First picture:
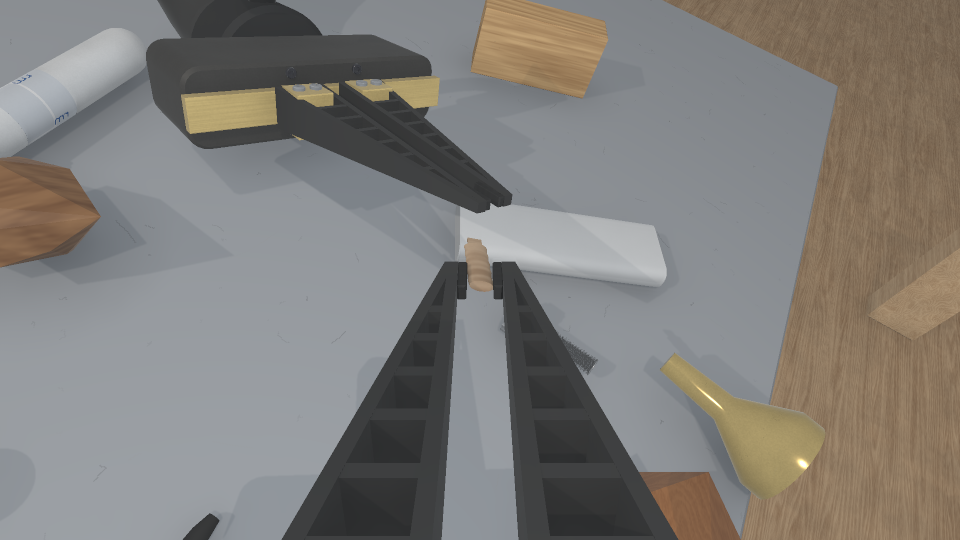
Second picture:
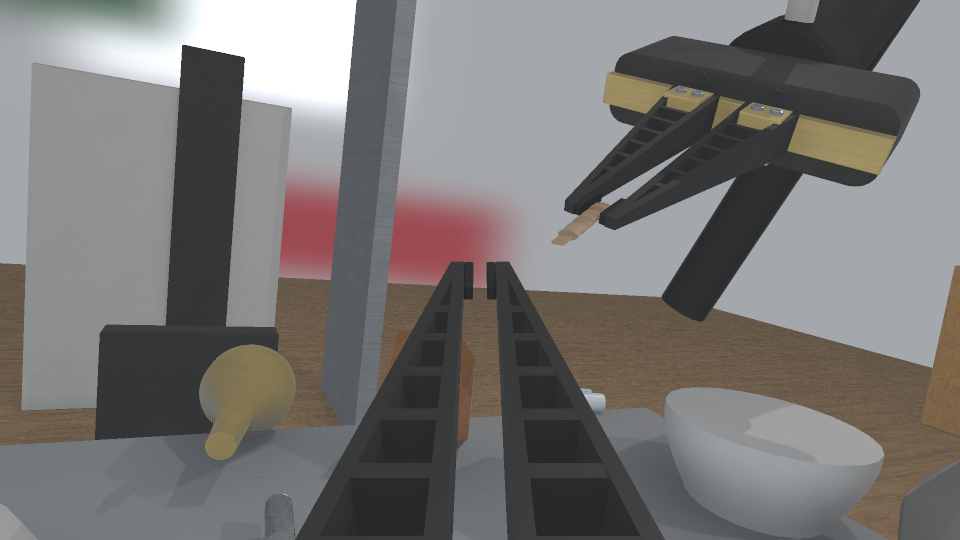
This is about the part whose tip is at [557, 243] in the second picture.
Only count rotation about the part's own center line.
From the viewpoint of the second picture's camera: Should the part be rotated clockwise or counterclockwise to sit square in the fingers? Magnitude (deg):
clockwise, 13°
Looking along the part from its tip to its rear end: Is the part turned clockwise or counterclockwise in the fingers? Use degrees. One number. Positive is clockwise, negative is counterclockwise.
-13
